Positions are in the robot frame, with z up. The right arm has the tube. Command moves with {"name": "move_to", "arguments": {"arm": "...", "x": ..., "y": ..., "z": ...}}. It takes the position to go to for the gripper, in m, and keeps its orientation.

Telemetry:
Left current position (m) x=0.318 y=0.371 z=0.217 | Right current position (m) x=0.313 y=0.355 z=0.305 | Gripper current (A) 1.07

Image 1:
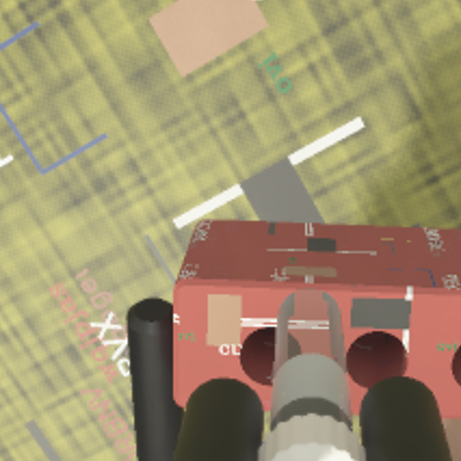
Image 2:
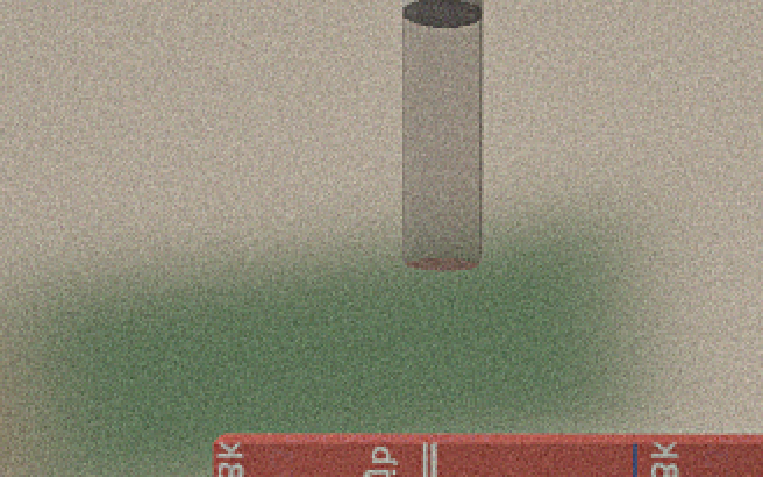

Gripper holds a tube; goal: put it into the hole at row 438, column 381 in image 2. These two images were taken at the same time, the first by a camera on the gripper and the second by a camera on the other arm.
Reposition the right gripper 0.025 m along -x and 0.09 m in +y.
{"name": "move_to", "arguments": {"arm": "right", "x": 0.288, "y": 0.445, "z": 0.305}}
